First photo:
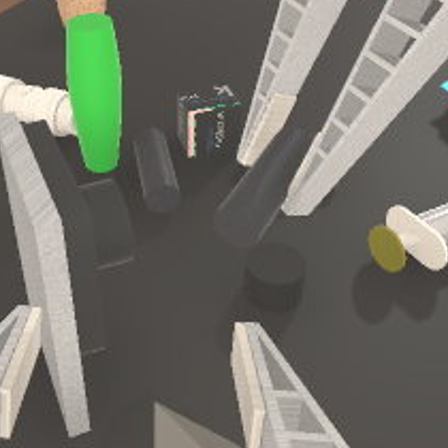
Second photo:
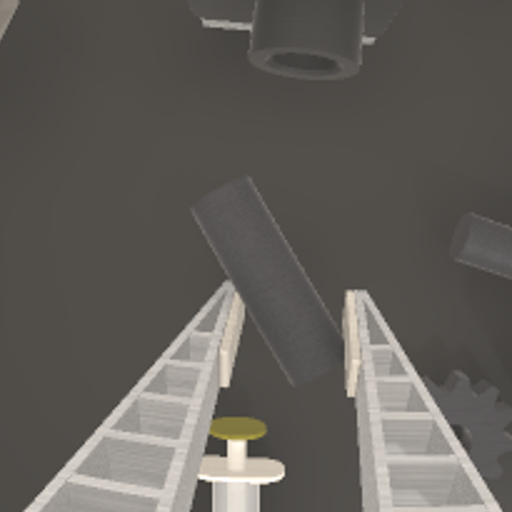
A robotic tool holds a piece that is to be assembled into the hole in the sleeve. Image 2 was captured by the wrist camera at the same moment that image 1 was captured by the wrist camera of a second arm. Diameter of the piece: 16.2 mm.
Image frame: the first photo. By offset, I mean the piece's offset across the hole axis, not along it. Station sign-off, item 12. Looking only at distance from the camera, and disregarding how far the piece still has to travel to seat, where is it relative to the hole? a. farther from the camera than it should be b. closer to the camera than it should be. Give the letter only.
b

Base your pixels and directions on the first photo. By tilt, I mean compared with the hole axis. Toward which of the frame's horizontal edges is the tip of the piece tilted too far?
Toward the bottom edge

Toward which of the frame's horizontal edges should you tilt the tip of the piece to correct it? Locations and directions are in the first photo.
Toward the top edge

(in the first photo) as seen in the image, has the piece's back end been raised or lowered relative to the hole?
it's been raised.

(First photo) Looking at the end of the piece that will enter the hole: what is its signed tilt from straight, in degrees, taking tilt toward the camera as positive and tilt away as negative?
25°

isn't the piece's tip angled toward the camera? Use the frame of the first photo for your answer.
yes

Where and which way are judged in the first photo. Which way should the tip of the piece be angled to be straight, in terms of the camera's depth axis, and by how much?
Away from the camera, 25°

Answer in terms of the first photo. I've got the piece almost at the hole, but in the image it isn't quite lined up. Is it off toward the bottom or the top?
bottom
